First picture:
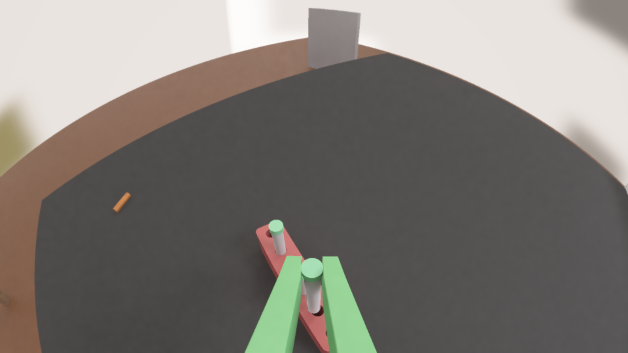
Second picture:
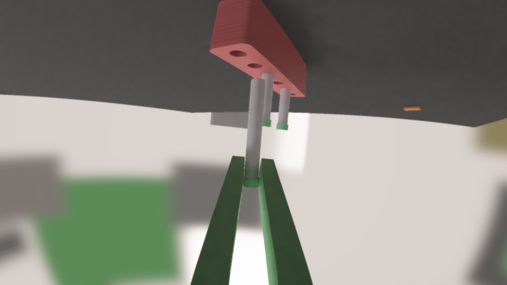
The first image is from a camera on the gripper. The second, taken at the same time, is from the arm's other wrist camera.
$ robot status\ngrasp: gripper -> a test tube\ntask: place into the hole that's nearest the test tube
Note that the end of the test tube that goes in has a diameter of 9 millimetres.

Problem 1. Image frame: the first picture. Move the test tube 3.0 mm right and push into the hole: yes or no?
Yes. It's already straight, so go ahead.
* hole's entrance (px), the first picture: (317, 310)
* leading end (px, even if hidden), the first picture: (313, 307)
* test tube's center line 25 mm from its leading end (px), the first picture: (313, 296)
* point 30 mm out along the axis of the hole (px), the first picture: (318, 299)
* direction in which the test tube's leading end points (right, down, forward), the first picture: [0.01, 0.75, 0.67]
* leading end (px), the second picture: (258, 79)
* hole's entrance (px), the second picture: (255, 66)
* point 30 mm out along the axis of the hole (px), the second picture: (250, 111)
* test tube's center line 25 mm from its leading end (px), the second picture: (255, 119)
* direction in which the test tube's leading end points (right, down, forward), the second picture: [0.07, -0.99, -0.08]
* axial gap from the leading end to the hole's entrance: 9.2 mm
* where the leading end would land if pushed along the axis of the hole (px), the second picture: (259, 66)
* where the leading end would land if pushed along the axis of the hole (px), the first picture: (313, 311)
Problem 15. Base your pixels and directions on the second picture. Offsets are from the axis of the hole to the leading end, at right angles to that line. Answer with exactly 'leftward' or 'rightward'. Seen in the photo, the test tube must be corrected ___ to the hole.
leftward
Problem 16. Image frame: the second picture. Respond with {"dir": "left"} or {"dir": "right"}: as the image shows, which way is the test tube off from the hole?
{"dir": "right"}
